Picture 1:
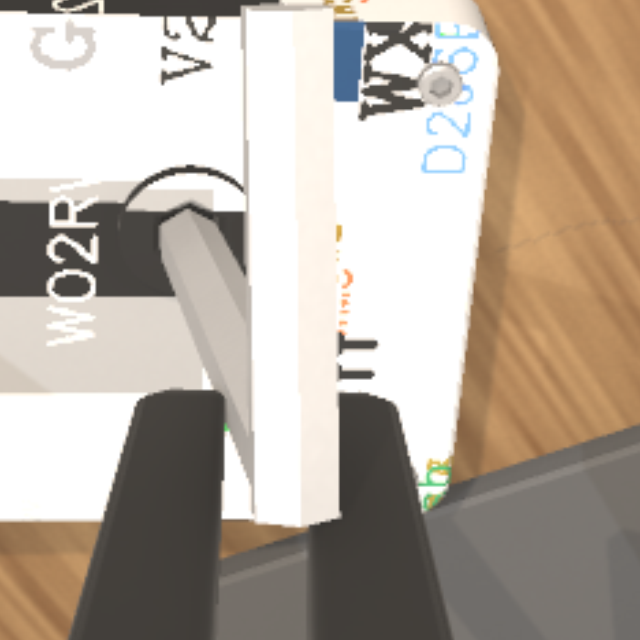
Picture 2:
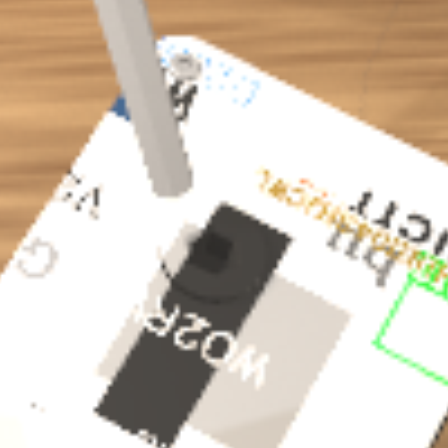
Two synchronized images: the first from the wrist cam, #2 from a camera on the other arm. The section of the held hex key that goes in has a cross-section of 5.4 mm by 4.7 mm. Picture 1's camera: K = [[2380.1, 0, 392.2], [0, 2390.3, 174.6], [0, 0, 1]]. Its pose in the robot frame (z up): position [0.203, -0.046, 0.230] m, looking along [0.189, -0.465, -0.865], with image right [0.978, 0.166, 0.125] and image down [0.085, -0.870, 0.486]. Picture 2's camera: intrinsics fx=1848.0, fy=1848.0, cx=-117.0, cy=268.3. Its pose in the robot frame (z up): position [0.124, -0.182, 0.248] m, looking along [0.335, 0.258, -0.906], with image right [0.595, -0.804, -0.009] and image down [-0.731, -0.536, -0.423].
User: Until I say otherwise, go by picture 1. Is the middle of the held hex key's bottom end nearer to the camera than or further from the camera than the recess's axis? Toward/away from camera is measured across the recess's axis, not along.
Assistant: nearer
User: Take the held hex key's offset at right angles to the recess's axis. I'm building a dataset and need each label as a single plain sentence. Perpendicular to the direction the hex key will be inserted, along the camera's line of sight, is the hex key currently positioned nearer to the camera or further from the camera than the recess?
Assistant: It is positioned nearer to the camera.
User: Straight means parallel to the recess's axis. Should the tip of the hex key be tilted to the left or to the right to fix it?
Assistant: The tip should be tilted to the right.
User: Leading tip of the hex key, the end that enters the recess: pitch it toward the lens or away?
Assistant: Toward the lens
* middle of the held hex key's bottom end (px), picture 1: (187, 239)
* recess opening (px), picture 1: (189, 235)
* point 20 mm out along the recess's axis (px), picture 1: (201, 356)
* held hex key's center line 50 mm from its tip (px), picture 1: (250, 372)
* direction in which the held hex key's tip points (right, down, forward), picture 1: [-0.17, -0.15, 0.98]
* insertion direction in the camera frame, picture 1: [-0.13, -0.49, 0.87]
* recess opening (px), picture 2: (213, 250)
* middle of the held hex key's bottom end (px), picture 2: (173, 184)
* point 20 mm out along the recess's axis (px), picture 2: (240, 174)
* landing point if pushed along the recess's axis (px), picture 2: (159, 231)
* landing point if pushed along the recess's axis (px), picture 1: (180, 168)
